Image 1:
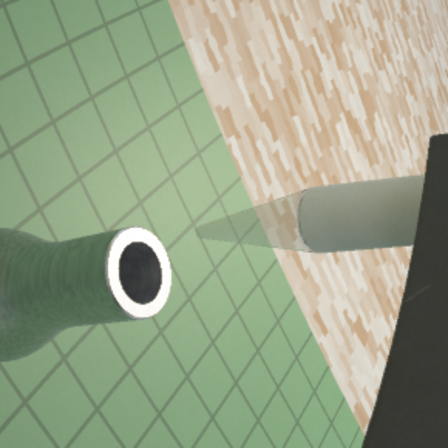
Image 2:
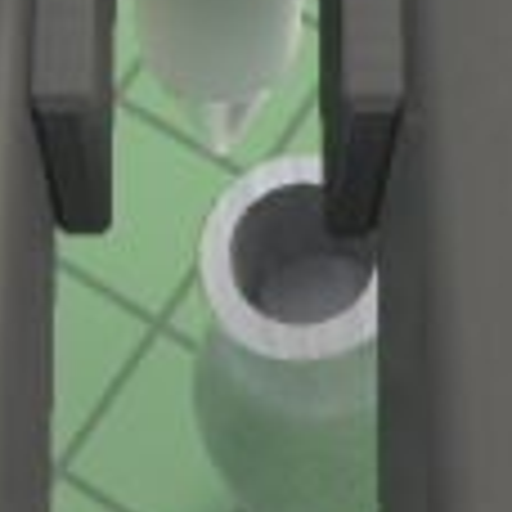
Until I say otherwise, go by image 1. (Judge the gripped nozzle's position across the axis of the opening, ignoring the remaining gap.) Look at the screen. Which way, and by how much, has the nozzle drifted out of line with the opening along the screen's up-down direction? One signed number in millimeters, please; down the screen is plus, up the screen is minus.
-5 mm
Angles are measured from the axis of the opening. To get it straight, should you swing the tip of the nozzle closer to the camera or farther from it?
farther
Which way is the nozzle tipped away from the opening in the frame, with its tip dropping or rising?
rising
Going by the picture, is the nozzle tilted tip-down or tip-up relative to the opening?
tip-up
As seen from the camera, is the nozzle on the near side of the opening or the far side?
near
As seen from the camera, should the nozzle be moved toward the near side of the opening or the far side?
far
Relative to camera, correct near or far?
Far
